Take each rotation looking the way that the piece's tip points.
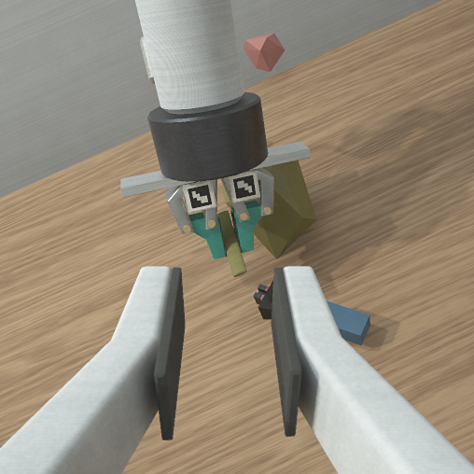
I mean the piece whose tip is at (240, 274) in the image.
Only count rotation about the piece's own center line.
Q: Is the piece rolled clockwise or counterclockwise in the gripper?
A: Clockwise
